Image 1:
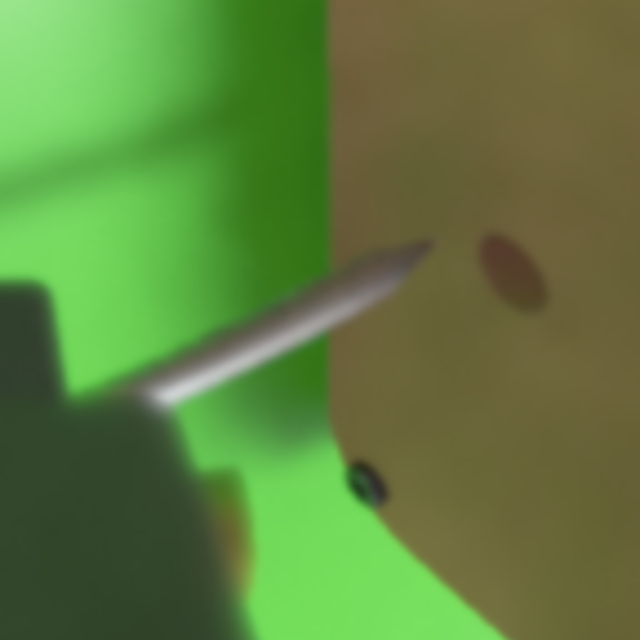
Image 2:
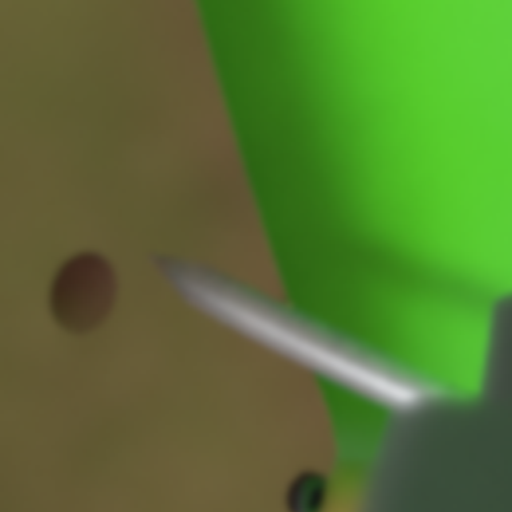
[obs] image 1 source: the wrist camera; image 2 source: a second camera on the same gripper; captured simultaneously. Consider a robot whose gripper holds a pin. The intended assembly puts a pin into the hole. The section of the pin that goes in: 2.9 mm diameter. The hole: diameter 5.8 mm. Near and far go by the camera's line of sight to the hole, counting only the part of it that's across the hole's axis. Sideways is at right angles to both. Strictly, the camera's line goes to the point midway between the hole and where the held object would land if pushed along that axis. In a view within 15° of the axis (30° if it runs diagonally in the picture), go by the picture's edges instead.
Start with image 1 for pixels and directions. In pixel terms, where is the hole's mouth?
[512, 274]
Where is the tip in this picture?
[434, 241]
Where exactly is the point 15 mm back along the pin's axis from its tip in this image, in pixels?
[223, 352]
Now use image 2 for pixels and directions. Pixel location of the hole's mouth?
[83, 292]
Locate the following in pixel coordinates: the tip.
[150, 255]
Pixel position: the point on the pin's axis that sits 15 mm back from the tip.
[339, 356]
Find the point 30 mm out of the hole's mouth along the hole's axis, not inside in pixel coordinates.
[508, 433]
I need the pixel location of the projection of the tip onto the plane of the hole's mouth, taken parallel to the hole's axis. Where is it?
[137, 250]
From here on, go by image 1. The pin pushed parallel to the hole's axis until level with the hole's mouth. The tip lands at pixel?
[451, 230]
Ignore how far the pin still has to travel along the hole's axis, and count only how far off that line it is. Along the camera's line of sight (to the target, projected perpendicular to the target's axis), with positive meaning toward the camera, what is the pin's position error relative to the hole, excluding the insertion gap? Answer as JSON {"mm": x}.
{"mm": -2.9}
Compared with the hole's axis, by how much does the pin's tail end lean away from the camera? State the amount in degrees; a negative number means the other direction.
-10
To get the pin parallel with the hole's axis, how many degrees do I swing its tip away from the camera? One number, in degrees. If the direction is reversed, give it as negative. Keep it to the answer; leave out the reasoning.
-10
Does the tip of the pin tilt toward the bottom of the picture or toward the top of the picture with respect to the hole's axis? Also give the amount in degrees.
down, 2 deg
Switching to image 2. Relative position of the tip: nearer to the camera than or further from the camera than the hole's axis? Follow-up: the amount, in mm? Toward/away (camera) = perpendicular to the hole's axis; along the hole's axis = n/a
further, 3.2 mm
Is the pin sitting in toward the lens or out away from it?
out
